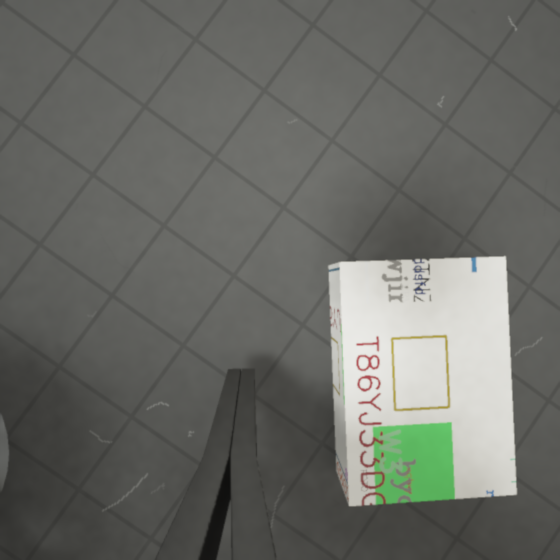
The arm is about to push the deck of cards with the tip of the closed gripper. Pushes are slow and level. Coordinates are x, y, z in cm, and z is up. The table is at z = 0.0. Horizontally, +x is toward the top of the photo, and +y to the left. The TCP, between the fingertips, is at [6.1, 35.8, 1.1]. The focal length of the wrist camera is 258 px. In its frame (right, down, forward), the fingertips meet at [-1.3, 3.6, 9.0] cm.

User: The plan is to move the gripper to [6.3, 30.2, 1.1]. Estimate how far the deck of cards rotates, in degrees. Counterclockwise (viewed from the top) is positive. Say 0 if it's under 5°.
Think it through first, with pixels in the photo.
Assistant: The push goes from [242, 384] to [398, 376].
In the photo, it goes mostly right.
The center of mass is at [415, 371]. Projected to the push's height, it's at [419, 373].
The push's line passes through the center of mass.
Pushing right, through the center of mass, slides it with almost no turn.
Answer: 0

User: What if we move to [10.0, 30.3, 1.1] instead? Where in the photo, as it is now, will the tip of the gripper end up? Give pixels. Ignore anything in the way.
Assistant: [395, 274]

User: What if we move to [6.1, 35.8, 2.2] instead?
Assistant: [238, 397]
